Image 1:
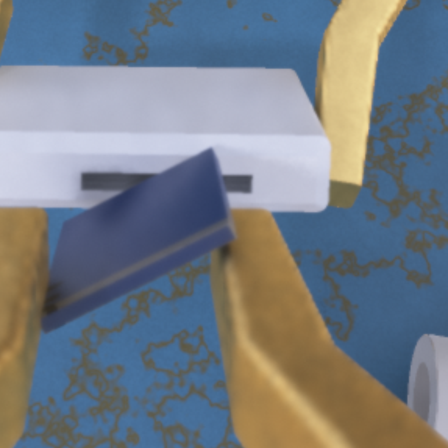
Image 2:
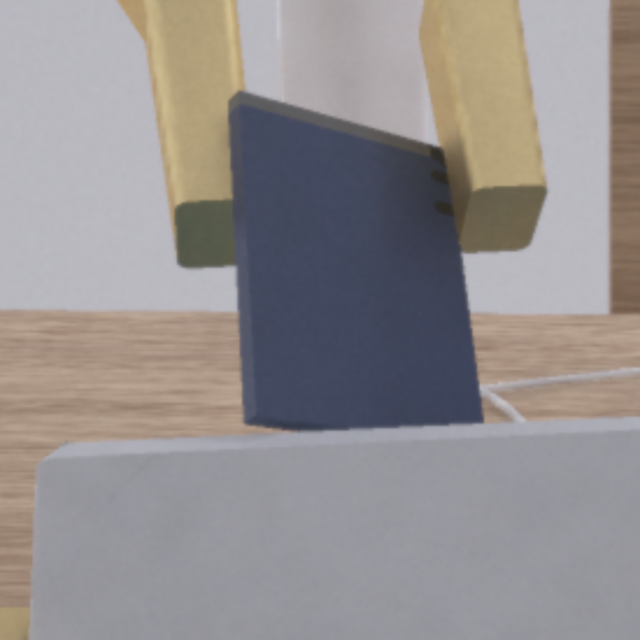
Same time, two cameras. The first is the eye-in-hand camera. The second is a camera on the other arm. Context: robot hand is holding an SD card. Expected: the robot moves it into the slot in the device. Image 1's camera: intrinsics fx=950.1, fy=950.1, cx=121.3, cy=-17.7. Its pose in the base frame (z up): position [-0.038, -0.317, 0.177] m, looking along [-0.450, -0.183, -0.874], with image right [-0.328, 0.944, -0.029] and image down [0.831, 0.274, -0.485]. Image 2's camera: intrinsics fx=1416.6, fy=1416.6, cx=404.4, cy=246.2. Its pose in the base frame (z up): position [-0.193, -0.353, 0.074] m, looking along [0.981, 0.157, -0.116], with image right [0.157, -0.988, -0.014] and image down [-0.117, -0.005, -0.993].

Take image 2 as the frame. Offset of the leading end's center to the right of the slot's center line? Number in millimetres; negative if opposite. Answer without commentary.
3.6

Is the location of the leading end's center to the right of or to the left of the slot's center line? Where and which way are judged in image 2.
right

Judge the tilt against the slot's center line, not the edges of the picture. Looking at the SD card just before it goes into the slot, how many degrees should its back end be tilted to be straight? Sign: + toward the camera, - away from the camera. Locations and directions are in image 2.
-6°

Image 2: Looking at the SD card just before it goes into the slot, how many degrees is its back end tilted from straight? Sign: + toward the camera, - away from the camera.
+6°

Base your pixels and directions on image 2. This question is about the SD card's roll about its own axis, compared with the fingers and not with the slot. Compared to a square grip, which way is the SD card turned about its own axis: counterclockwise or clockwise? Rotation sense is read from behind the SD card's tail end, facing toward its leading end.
counterclockwise

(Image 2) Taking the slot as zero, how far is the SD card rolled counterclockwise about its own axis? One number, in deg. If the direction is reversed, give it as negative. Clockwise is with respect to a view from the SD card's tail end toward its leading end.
28

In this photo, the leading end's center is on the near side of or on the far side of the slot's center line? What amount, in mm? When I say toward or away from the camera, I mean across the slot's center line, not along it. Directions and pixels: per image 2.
1.0 mm to the far side
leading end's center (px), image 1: (140, 190)
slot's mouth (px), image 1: (166, 182)
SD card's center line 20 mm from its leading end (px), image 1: (138, 240)
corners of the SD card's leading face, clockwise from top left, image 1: (63, 221), (211, 146), (218, 159), (70, 233)
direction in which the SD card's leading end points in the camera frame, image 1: [0.04, -0.09, 1.00]
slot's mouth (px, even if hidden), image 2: (330, 453)
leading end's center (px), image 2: (371, 438)
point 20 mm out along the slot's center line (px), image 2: (314, 256)
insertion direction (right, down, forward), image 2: [0.10, 0.83, -0.54]
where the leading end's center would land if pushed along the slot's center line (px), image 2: (373, 454)
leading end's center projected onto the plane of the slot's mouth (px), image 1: (140, 186)

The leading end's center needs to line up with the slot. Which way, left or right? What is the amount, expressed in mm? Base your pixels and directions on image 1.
3.7 mm right
